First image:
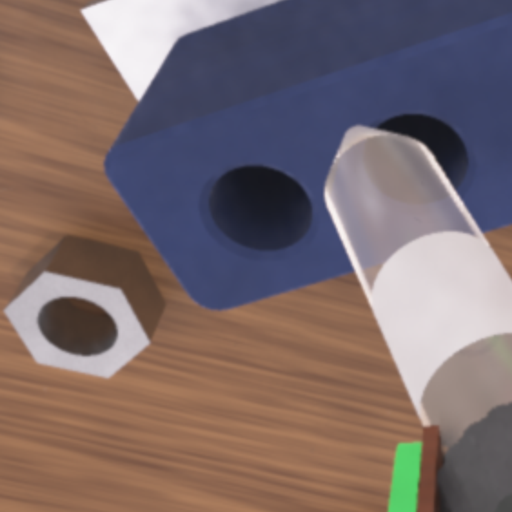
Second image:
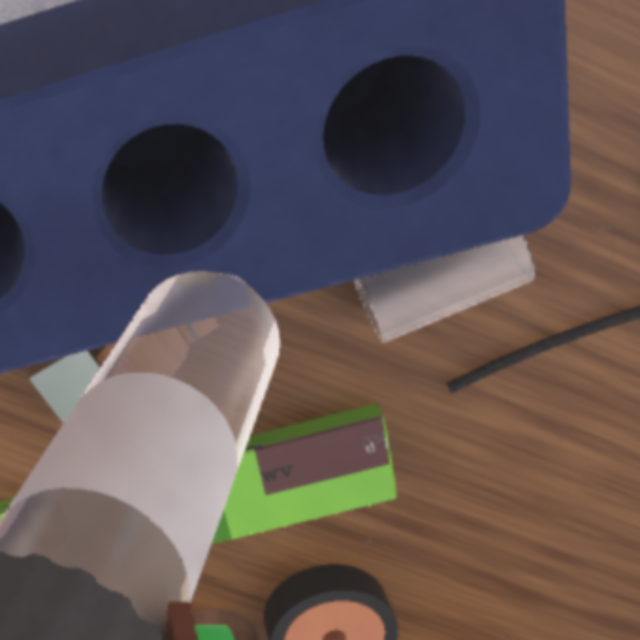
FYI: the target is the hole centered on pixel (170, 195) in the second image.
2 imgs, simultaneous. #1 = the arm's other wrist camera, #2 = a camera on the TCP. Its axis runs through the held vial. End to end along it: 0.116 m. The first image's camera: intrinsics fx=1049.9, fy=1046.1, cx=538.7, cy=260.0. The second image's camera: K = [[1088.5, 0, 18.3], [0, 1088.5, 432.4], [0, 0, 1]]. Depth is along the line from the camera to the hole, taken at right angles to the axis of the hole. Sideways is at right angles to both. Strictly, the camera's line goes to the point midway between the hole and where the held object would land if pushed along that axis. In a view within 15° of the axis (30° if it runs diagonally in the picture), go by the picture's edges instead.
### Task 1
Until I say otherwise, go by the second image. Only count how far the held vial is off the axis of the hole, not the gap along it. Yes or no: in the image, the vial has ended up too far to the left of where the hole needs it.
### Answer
No

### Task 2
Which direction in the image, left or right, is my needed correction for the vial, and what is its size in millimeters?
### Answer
Left, 4 mm

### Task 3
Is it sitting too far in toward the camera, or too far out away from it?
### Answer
Too far out away from it

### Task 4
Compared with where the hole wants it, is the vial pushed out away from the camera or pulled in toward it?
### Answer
Pushed out

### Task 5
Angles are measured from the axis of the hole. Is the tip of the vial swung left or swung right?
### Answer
It's swung right.

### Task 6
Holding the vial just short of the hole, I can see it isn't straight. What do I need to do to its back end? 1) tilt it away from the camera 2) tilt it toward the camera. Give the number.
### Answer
1
